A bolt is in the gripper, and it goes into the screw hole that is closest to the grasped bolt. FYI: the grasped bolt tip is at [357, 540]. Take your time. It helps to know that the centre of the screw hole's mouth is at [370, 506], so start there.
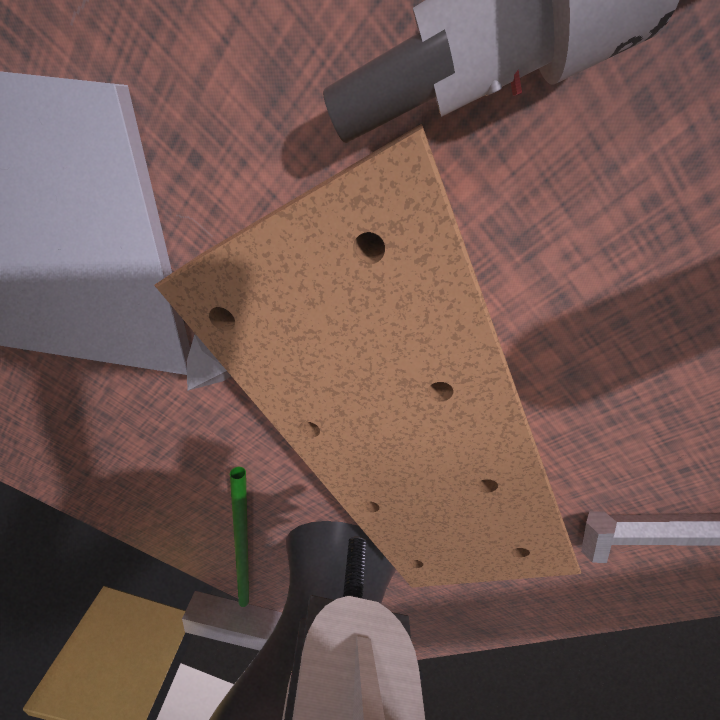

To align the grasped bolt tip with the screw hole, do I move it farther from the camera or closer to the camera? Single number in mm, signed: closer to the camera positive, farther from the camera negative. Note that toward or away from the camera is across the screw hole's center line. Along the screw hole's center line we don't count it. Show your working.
Leading end at [357, 540], screw hole at [370, 506]
Gap along the axis ≈ 7.5 mm
Pushed straight in, it lands at [361, 514]
Its miss has a component of 9.3 px farther from the camera
Scale that way ≈ 1.98 px/mm
Offset = 9.3 / 1.98 = 4.7 mm
Answer: 4.7
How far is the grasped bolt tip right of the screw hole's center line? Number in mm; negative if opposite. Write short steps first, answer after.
Leading end at [357, 540], screw hole at [370, 506]
Gap along the axis ≈ 7.5 mm
Pushed straight in, it lands at [361, 514]
Its miss has a component of 7.8 px left
Scale that way ≈ 3.53 px/mm
Offset = 7.8 / 3.53 = 2.2 mm
Answer: -2.2
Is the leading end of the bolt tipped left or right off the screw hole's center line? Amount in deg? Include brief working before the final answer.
Leading end at [357, 540]
10 mm back along its center line: [354, 581]
If it were straight, that would be at [352, 580]
The difference has a component of 2.2 px right
At about 4.03 px/mm, that's 2.2 / 4.03 = 0.5 mm
Its rear end leans asin(0.5 / 10) = 3° that way, so its leading end points left
Answer: 3 degrees left
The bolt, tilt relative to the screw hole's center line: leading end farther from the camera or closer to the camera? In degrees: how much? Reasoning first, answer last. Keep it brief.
If it were straight, the bolt would be seen about 63° from end-on
It's seen about 65° from end-on
Its rear end leans 65 - 63 = 2° farther from the camera, so its leading end points closer to the camera
Answer: 2 degrees closer
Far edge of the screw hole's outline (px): [369, 512]
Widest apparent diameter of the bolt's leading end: 18 px
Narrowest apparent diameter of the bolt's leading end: 8 px
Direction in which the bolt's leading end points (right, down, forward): [0.08, -0.62, 0.78]
